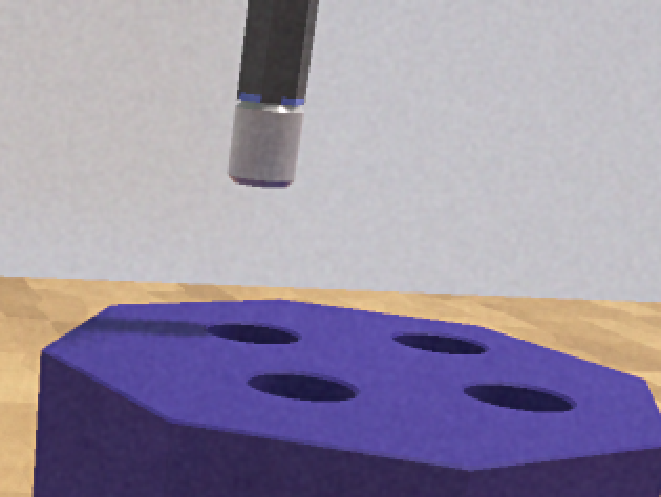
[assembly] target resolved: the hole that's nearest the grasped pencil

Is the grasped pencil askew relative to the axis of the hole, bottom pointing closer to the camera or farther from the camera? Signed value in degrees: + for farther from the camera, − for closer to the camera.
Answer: 0
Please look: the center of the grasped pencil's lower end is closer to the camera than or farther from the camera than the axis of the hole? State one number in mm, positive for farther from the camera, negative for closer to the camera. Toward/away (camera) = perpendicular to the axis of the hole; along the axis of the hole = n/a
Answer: 0
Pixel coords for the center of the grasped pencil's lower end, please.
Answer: (260, 184)
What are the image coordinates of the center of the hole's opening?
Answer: (252, 332)
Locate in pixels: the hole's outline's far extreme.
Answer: (253, 322)
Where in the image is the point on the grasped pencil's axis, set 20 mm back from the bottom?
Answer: (279, 35)
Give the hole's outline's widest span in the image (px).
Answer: 93 px
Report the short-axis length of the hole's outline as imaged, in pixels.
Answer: 20 px
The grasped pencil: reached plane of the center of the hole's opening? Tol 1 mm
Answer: no
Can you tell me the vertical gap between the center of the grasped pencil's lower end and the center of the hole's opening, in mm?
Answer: 22 mm
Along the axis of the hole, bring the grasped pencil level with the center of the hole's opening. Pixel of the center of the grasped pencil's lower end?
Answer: (241, 331)
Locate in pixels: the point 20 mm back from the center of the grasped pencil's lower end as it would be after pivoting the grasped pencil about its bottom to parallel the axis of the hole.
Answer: (279, 35)
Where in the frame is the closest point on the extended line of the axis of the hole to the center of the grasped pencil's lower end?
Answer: (271, 184)
